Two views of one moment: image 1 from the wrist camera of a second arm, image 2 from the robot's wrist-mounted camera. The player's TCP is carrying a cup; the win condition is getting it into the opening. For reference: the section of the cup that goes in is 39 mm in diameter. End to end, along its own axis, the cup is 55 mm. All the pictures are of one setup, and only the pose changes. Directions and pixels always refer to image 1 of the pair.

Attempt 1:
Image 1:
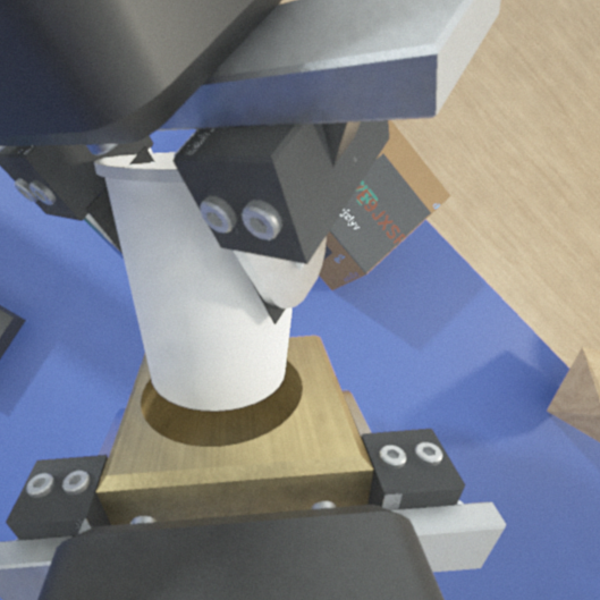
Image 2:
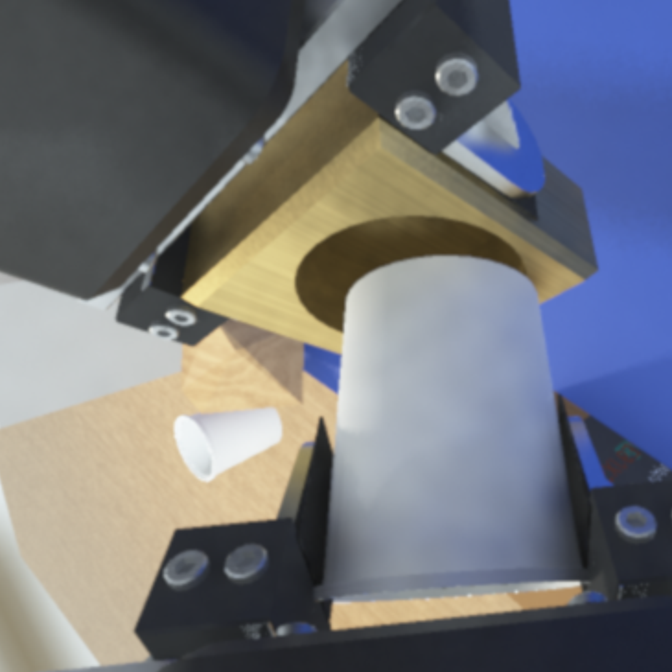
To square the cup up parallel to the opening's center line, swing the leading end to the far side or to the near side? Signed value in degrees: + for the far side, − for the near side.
1

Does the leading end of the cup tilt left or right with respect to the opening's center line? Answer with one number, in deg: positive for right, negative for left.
-4

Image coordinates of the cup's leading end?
[218, 368]

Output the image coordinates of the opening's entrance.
[221, 387]

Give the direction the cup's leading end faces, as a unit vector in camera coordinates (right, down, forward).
[0.00, 0.85, 0.52]

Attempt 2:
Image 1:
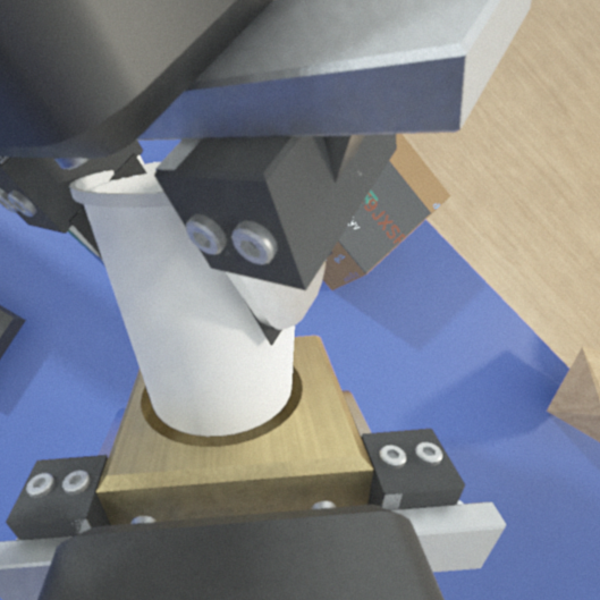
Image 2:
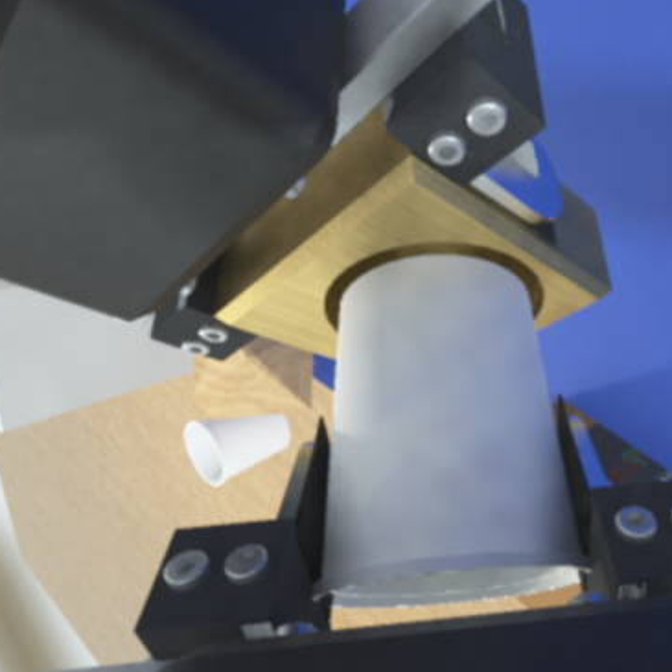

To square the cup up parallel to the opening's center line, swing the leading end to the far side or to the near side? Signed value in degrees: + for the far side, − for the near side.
0

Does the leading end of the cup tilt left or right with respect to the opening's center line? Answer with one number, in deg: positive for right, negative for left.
0

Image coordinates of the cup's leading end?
[221, 386]

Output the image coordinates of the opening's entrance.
[221, 387]

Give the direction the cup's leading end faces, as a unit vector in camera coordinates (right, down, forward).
[0.07, 0.83, 0.55]

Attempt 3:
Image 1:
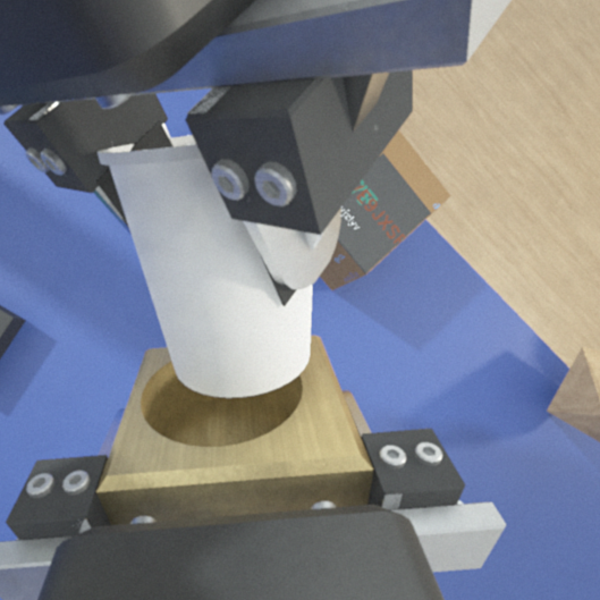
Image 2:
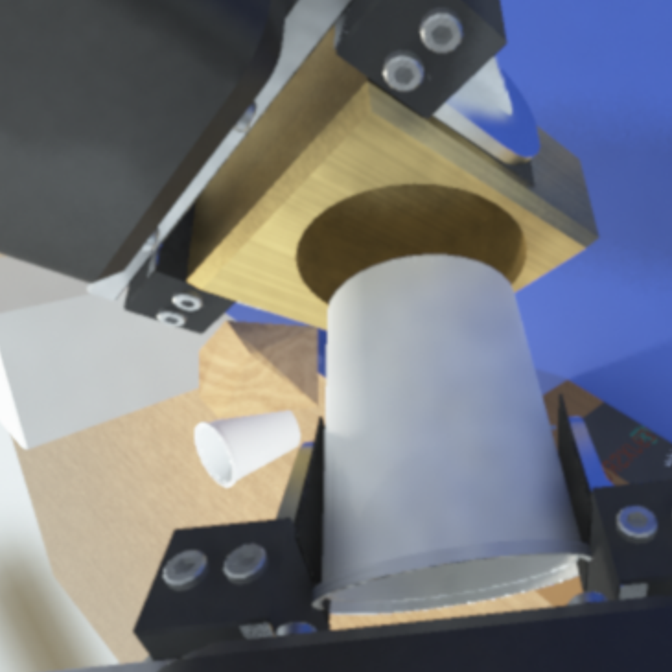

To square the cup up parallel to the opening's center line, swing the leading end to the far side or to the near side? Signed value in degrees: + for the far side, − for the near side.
1

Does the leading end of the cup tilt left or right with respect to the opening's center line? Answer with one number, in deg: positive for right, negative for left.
2

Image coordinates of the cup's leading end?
[241, 354]

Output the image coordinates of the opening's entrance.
[221, 387]

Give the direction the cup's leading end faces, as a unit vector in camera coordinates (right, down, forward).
[0.11, 0.84, 0.54]

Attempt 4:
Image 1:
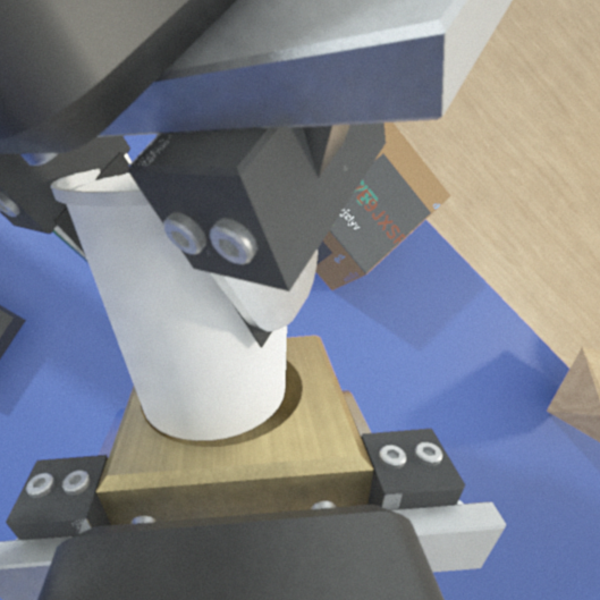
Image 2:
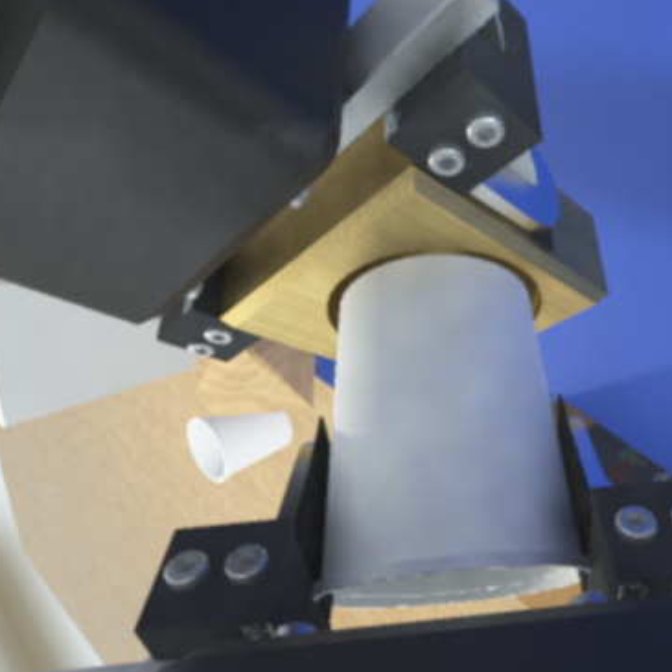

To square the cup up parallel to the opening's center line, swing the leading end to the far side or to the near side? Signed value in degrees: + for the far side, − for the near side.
0

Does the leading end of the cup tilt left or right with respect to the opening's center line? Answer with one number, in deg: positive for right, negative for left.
0

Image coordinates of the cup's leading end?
[213, 388]

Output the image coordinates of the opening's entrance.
[221, 387]

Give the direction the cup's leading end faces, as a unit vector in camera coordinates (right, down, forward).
[0.08, 0.83, 0.55]

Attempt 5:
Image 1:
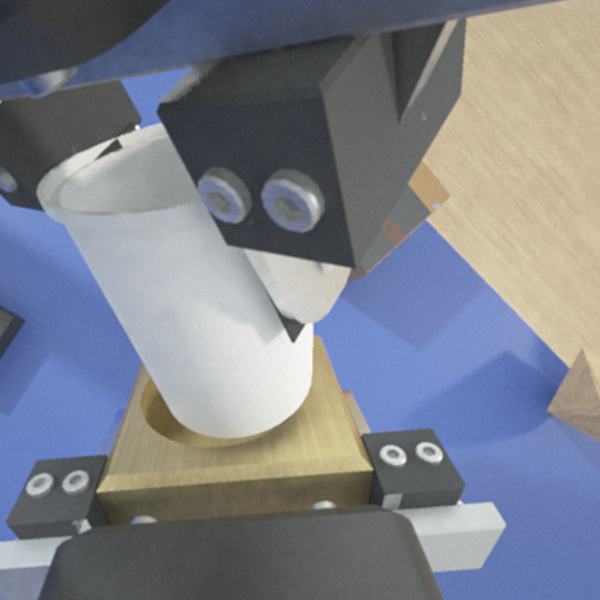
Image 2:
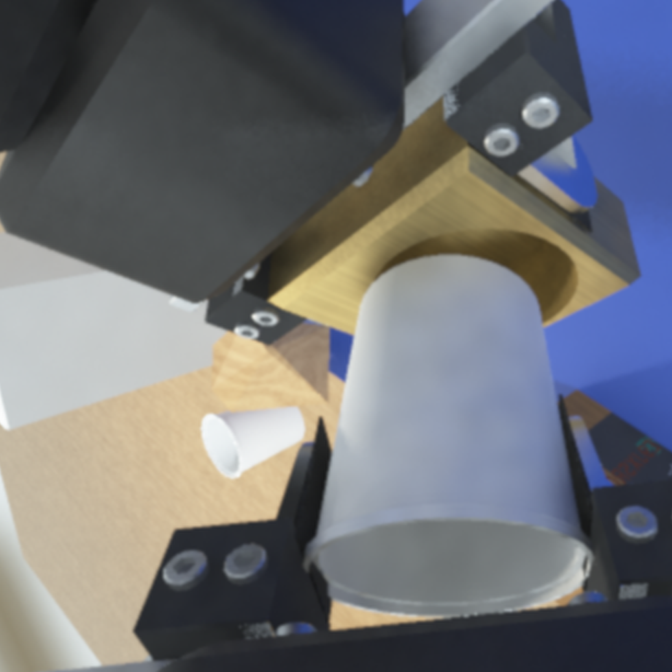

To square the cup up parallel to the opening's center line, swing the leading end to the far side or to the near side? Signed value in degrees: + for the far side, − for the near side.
-10

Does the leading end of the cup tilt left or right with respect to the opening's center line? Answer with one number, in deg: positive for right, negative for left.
6

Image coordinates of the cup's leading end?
[237, 375]

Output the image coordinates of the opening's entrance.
[221, 387]

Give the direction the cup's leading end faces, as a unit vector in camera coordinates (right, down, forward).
[0.15, 0.71, 0.69]

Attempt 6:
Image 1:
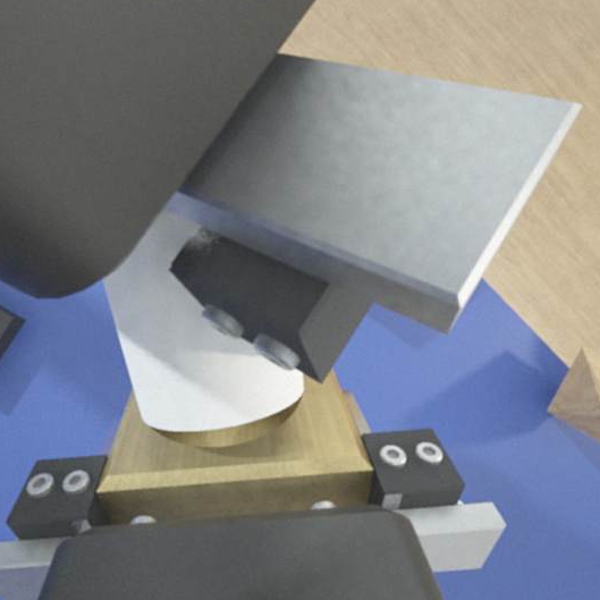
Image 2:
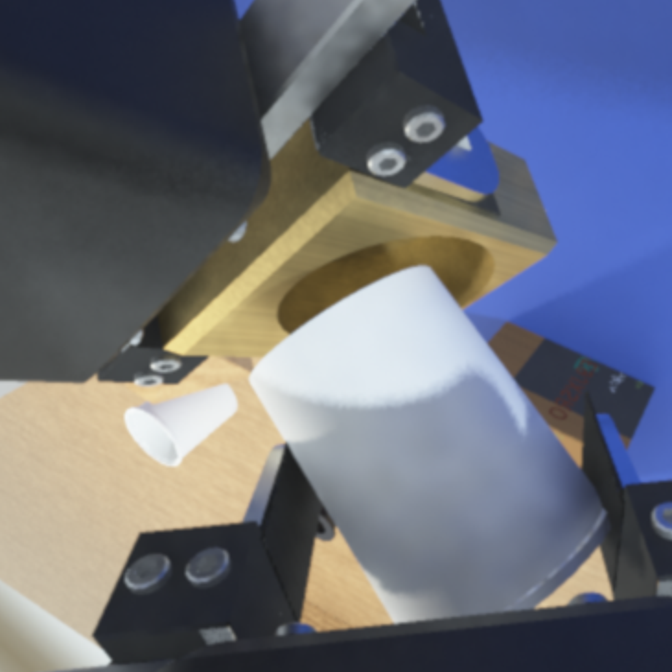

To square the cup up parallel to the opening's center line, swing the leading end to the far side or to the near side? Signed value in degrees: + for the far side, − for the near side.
21

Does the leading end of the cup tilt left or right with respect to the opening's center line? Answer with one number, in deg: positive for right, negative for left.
2

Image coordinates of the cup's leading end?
[223, 396]

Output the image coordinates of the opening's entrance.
[221, 387]

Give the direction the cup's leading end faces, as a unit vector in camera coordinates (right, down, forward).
[0.15, 0.96, 0.21]
